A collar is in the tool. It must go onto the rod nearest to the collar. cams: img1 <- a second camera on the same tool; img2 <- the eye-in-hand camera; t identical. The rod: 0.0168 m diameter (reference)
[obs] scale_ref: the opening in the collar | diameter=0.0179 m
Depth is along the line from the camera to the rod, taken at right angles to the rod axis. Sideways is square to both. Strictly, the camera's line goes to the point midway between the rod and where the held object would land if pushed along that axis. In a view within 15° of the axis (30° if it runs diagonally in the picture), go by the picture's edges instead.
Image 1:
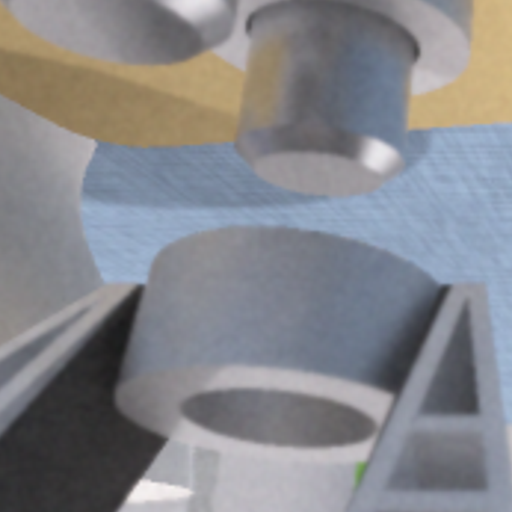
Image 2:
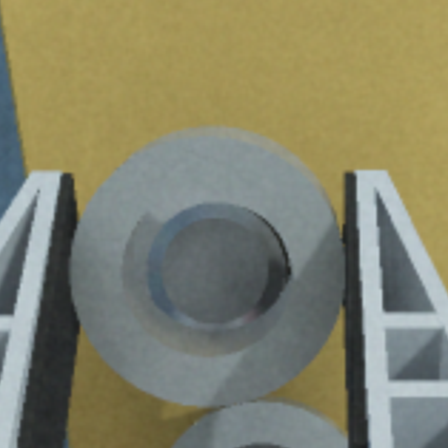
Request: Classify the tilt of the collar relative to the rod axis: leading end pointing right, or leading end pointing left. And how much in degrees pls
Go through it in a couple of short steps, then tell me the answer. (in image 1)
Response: Leading end at [307, 292]
10 mm back along its center line: [288, 386]
If it were straight, that would be at [296, 391]
The difference has a component of 7.9 px left
At about 10.9 px/mm, that's 7.9 / 10.9 = 0.7 mm
Its back end leans asin(0.7 / 10) = 4° that way, so its leading end points right
So: 4° right
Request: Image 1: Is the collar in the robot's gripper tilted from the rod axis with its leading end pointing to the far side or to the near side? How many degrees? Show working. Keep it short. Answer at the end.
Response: If it were straight, the collar would be seen about 76° from end-on
It's seen about 66° from end-on
Its back end leans 76 - 66 = 10° to the near side, so its leading end points to the far side
So: 10° to the far side
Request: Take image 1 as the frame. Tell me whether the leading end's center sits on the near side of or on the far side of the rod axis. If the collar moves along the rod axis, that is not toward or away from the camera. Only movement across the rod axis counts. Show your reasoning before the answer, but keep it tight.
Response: Leading end at [307, 292], rod at [319, 175]
Gap along the axis ≈ 12.1 mm
Pushed straight on, it lands at [319, 181]
Its miss has a component of 6.2 px to the far side
Scale that way ≈ 3.22 px/mm
Offset = 6.2 / 3.22 = 1.9 mm
So: Far side
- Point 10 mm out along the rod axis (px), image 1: [308, 268]
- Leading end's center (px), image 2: [214, 252]
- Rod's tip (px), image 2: [214, 270]
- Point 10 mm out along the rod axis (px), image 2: [209, 269]
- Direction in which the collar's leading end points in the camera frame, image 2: [0.00, -0.14, 0.99]
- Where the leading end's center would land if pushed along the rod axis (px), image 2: [219, 255]
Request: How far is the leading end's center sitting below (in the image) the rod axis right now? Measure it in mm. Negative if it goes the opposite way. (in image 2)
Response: -1.8
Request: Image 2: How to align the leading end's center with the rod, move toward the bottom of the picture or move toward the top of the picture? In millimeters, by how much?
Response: 1.8 mm down
